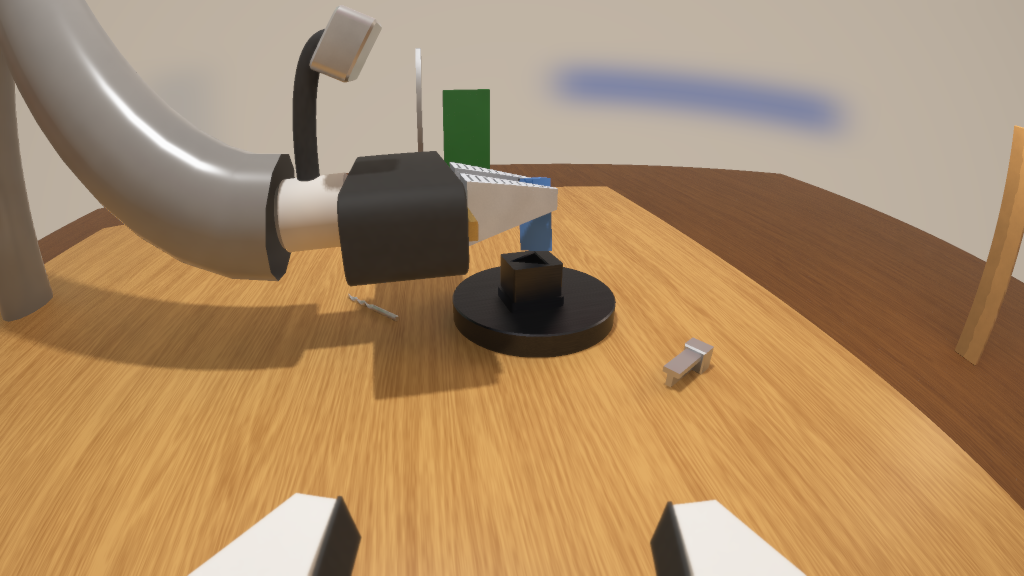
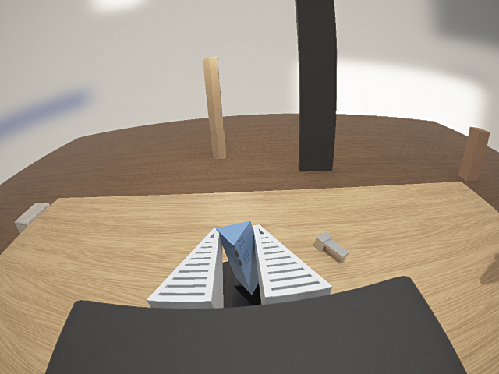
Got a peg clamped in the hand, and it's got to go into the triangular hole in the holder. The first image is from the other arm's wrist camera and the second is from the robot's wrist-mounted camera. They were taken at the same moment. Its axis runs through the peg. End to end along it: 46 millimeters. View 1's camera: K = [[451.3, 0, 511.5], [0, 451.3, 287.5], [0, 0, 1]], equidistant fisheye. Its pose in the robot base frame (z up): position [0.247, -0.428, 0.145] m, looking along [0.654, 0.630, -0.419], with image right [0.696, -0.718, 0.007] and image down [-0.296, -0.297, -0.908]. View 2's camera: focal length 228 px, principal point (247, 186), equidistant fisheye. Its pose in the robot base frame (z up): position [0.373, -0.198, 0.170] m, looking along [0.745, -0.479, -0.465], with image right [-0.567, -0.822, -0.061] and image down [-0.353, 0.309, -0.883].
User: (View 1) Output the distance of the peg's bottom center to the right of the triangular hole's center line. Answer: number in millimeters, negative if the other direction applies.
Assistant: 4.3
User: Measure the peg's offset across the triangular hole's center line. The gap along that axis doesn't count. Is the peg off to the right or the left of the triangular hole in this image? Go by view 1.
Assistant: The right
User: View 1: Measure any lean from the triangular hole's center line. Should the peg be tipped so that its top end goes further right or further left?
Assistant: right
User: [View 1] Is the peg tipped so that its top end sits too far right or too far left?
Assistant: left
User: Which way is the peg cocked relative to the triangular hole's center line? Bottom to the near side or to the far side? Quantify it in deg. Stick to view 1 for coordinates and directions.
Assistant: 8.5° to the near side
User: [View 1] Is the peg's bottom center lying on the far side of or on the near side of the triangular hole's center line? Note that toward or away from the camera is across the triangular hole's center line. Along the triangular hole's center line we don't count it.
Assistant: Far side
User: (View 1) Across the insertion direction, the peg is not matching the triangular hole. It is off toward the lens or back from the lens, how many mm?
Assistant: Back from the lens, 2.6 mm.
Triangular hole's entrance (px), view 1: (531, 258)
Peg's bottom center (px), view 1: (538, 249)
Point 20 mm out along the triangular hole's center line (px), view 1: (531, 229)
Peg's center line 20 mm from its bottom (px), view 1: (537, 218)
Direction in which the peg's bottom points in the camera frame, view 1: [0.04, 0.96, 0.28]
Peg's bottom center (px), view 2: (250, 281)
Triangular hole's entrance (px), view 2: (253, 291)
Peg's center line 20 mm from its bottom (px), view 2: (243, 262)
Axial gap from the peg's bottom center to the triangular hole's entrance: 6.0 mm
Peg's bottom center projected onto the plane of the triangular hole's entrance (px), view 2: (250, 286)
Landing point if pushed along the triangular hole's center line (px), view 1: (537, 257)
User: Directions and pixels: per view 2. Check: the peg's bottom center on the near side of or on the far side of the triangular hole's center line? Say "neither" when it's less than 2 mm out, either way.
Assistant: Far side
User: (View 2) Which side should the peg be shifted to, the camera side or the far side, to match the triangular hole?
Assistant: The camera side, 4.9 mm.
